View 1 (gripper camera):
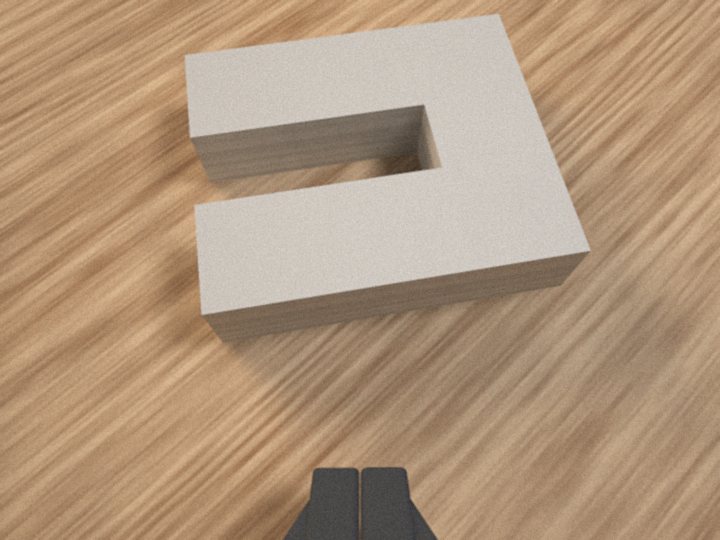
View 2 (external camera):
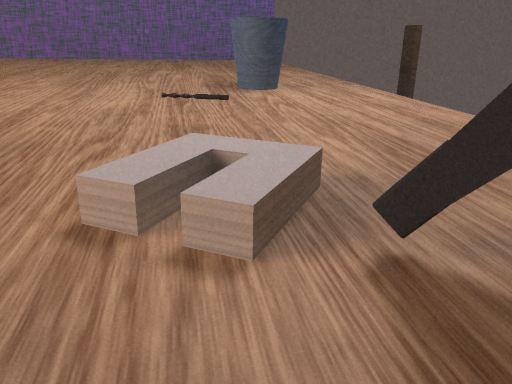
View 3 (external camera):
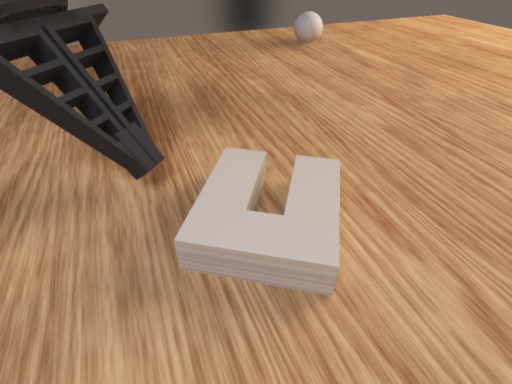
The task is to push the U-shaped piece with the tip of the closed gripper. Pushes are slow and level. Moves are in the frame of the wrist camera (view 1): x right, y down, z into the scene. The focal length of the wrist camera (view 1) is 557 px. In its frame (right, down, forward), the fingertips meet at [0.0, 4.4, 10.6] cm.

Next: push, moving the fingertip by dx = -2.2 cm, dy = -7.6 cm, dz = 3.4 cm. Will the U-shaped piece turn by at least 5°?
Yes.
